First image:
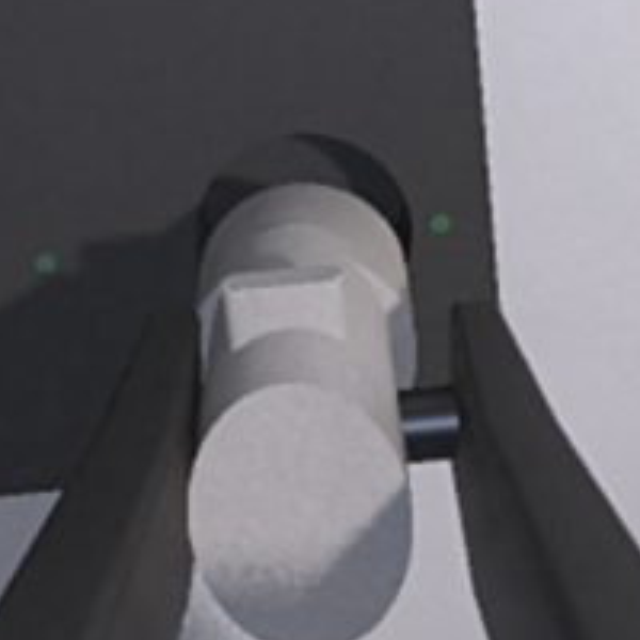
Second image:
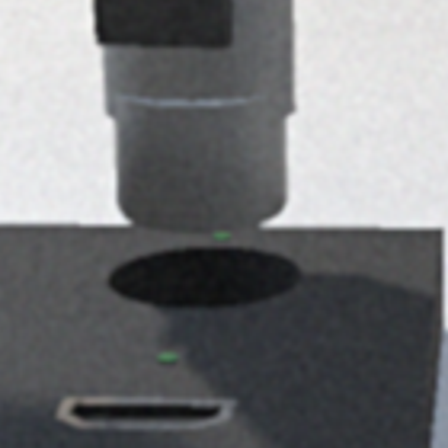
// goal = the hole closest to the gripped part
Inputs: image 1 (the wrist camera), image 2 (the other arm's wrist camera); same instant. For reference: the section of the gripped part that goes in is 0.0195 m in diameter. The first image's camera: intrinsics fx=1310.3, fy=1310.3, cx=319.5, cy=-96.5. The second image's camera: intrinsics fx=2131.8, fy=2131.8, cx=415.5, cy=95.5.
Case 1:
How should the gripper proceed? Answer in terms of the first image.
It's lined up and straight, so push it straight in.
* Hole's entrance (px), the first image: [303, 235]
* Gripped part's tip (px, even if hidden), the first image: [303, 274]
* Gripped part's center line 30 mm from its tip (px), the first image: [301, 472]
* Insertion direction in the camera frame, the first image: [-0.01, -0.21, 0.98]
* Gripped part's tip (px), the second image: [203, 208]
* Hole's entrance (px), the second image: [205, 276]
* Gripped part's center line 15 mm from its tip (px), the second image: [199, 79]
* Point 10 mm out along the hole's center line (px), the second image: [202, 192]
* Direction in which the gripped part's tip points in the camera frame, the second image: [0.00, 0.97, 0.24]
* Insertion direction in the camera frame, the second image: [0.00, 0.97, 0.24]
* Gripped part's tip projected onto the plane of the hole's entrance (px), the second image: [205, 276]
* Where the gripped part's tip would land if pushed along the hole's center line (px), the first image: [303, 235]
